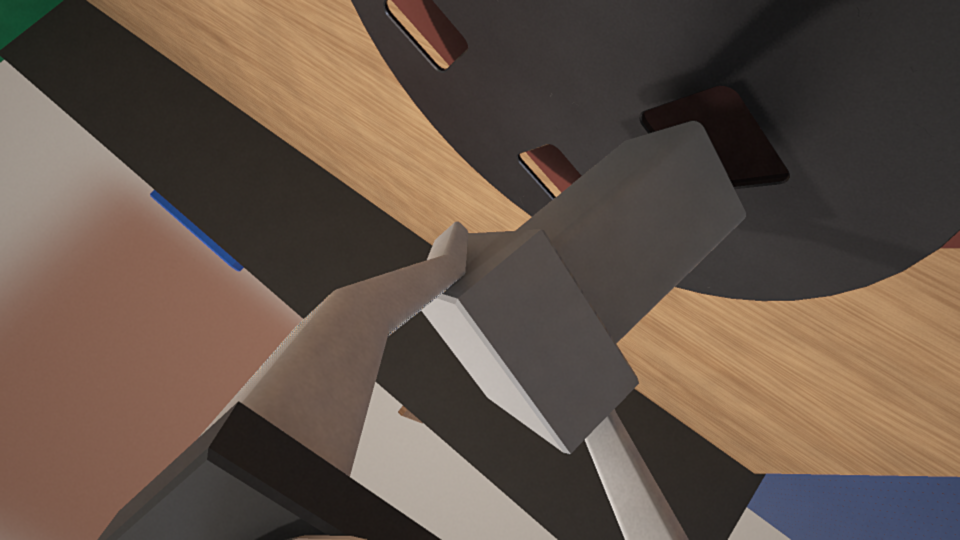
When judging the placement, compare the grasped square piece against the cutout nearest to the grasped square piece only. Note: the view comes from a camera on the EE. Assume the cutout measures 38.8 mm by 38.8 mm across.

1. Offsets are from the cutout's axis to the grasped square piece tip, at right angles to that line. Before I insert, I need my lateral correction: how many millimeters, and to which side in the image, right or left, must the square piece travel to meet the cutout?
1 mm, right
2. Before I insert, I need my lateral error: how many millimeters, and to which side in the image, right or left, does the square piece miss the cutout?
1 mm, left
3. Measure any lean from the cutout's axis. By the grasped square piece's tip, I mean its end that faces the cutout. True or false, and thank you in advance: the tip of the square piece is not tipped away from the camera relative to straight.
False
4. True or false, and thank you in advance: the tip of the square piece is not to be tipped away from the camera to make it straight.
True
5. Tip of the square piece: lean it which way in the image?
Left
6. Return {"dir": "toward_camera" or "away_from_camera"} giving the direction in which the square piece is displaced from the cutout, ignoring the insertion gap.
{"dir": "away_from_camera"}
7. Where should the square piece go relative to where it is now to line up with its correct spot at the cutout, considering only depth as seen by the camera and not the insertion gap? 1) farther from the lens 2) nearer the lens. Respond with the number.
2
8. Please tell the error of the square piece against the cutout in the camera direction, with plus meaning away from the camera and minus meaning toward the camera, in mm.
+2 mm
